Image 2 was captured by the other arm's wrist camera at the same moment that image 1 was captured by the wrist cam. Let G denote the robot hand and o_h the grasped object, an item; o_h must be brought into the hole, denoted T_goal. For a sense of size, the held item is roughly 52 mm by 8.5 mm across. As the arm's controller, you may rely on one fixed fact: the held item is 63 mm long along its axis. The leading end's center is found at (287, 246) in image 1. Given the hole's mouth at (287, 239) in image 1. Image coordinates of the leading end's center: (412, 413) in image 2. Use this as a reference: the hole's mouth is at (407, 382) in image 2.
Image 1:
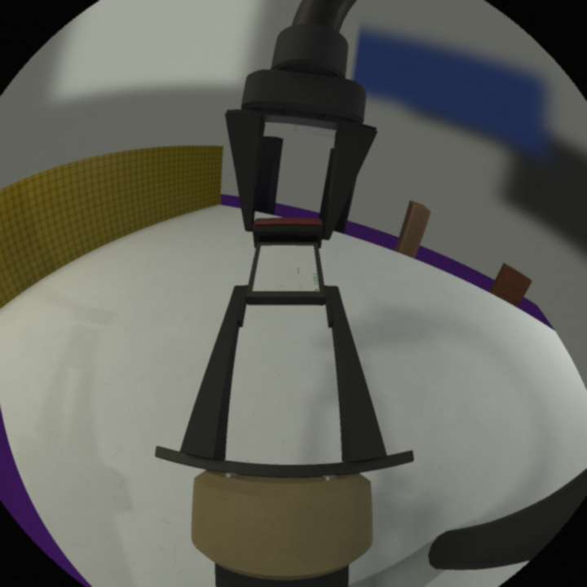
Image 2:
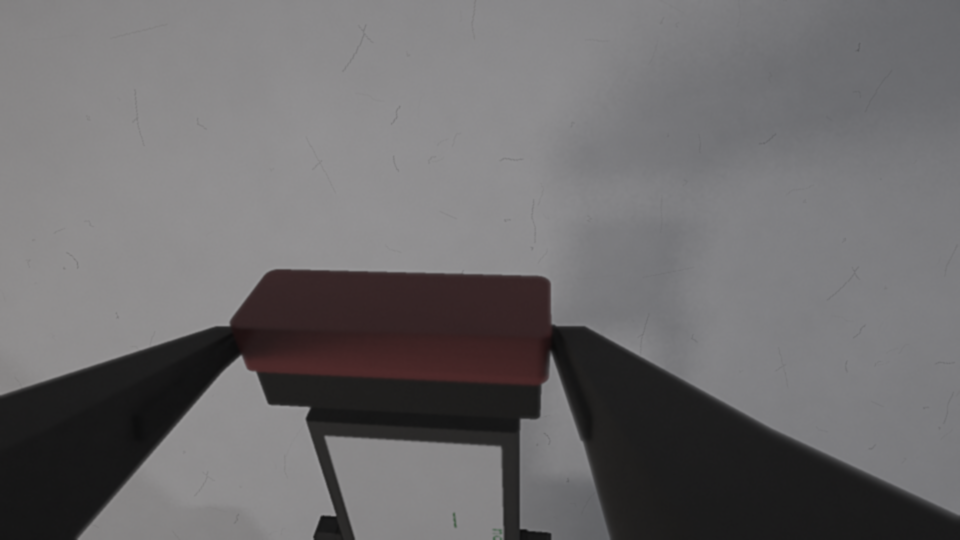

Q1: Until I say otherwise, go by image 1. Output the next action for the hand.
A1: It's lined up and straight, so slide it straight in.
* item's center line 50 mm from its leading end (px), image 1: (286, 287)
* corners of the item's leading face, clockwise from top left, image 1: (256, 242), (318, 242), (317, 250), (257, 250)
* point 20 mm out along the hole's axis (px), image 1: (287, 252)
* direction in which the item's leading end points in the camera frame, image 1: [0.00, -0.74, 0.68]
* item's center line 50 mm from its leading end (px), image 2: (430, 529)
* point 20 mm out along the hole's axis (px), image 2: (416, 438)
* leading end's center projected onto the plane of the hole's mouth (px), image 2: (407, 382)
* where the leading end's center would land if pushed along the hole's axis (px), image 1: (287, 239)
